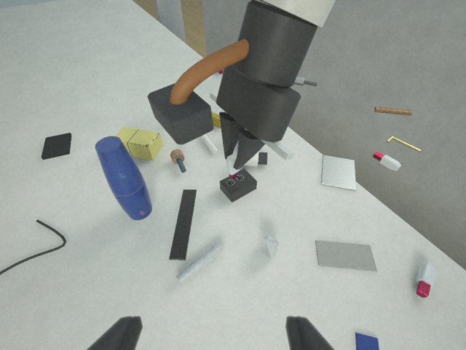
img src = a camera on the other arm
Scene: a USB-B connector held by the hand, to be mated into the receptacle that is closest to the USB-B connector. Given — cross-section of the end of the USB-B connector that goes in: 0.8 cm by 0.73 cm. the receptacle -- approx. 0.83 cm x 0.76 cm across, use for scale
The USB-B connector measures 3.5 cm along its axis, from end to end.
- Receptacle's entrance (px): [230, 182]
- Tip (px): [233, 176]
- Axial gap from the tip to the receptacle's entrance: 9.0 mm
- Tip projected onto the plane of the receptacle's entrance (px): [233, 181]
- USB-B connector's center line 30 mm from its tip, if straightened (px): [233, 158]

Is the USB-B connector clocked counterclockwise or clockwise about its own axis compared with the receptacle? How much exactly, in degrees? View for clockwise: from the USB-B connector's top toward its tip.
Unclear from this view: probably between 40.0° clockwise and 8.0° counterclockwise. I'd look again from closer, or from another side.

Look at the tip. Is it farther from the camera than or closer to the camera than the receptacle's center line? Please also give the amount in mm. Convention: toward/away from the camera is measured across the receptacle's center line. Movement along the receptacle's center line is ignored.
Farther, 1.8 mm

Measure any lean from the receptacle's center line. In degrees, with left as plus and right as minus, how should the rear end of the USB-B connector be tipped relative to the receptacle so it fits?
-3.2°

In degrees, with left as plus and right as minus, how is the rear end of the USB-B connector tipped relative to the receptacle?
+3.2°
